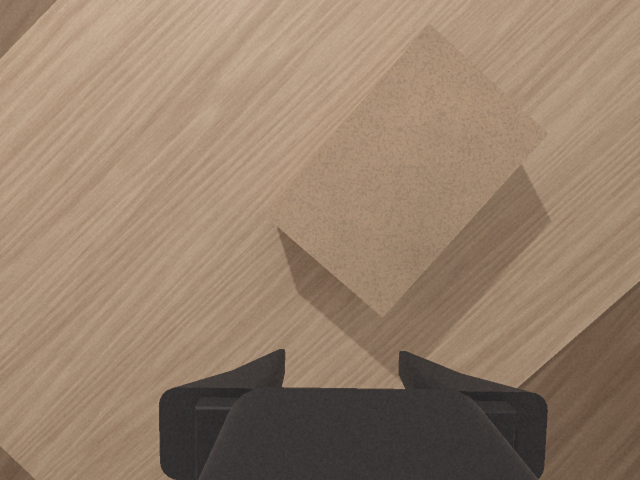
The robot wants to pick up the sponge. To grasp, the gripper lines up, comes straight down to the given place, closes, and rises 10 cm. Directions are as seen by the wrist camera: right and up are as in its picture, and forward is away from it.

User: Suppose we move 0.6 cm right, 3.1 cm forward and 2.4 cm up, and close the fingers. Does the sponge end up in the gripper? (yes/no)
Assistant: no

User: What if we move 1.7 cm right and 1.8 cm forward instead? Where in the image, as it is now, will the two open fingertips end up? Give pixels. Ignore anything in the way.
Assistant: [323, 348] and [425, 349]
